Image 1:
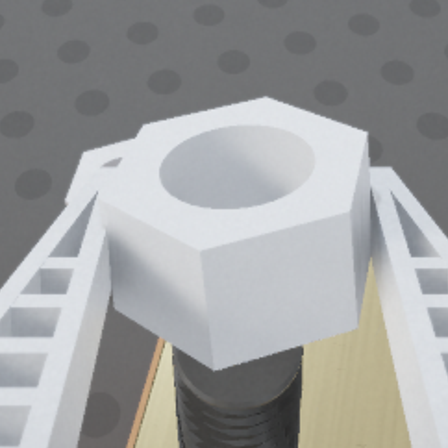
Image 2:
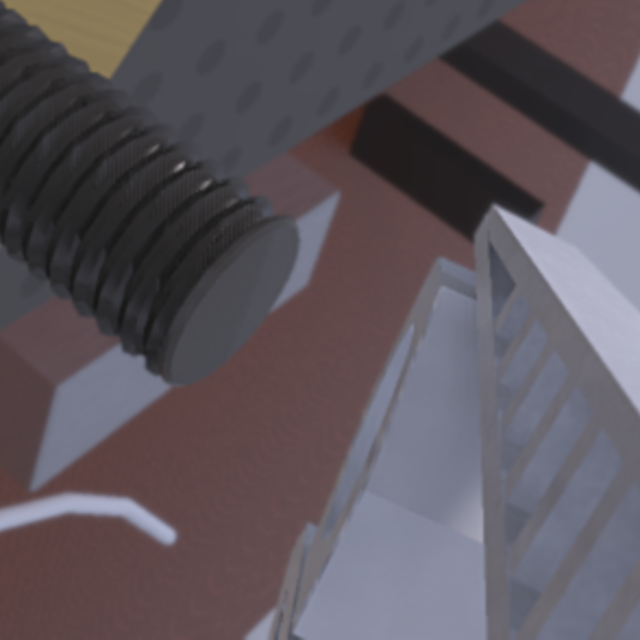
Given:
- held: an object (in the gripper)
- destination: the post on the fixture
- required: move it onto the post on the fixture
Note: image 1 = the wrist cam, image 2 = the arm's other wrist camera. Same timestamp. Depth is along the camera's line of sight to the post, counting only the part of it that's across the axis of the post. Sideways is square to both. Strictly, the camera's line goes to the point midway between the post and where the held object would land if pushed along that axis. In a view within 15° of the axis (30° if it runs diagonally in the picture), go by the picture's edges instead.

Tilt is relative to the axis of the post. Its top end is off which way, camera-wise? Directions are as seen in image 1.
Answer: Away from the camera.
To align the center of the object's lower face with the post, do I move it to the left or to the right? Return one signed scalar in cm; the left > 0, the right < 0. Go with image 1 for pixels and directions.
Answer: 0.16
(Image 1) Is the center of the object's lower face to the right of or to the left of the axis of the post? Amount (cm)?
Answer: Right, 0.16 cm
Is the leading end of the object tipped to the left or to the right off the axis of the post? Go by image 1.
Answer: Right
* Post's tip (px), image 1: (237, 340)
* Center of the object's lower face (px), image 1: (248, 274)
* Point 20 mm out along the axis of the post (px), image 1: (236, 262)
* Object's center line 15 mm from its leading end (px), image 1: (238, 177)
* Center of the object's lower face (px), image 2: (368, 430)
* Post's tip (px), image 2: (237, 306)
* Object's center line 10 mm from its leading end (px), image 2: (468, 474)
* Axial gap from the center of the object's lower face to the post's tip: 1.72 cm
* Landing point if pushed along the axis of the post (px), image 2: (230, 319)
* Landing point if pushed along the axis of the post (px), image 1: (248, 341)
